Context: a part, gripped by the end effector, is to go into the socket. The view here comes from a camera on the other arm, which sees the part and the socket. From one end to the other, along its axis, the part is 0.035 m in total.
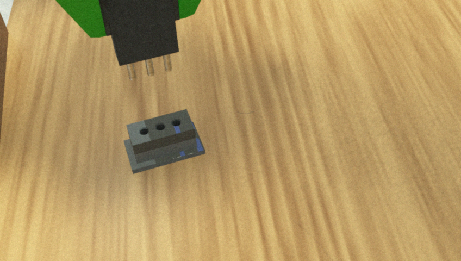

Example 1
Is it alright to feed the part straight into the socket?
Yes. It's lined up and straight, so push it straight in.
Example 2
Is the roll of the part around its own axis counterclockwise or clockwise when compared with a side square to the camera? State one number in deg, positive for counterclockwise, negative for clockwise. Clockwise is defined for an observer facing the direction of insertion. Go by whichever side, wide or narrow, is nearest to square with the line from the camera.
6.8
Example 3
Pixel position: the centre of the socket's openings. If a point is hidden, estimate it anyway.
(160, 126)
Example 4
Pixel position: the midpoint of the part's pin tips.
(151, 73)
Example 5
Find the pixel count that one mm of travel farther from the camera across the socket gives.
2.3
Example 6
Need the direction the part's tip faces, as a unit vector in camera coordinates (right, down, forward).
[0.04, 0.68, 0.73]
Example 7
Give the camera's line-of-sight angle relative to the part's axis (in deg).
50.3°
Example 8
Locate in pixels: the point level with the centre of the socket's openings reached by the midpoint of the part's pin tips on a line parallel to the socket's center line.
(160, 126)
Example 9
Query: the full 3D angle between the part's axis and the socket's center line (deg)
0.3°
